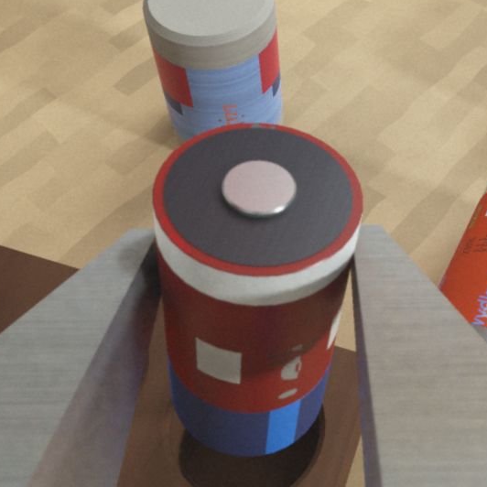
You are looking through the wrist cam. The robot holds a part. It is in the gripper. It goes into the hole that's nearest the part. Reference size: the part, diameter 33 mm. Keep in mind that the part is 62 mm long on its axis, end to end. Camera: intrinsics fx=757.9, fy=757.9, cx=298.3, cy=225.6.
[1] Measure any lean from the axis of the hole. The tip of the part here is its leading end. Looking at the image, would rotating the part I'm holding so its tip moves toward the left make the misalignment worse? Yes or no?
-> Yes

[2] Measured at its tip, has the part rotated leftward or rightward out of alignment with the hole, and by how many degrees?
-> Leftward, 8°

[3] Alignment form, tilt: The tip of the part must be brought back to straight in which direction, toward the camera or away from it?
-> The tip must be brought back 5° away from the camera.

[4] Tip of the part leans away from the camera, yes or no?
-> No

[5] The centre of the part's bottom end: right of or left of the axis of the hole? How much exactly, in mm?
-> 3 mm right

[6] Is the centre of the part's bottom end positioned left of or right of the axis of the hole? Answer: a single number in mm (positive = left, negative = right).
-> -3

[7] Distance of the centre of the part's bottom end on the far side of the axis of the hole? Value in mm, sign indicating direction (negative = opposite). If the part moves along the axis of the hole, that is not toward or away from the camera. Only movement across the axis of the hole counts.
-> 4

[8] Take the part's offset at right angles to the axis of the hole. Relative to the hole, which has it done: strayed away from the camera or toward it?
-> away
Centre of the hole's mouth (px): (243, 423)
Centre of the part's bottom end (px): (248, 384)
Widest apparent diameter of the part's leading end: 152 px
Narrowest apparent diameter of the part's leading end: 135 px
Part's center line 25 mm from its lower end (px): (251, 320)
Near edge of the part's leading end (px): (267, 454)
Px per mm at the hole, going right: 4.4
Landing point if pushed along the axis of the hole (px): (252, 405)
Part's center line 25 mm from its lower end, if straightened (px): (236, 333)
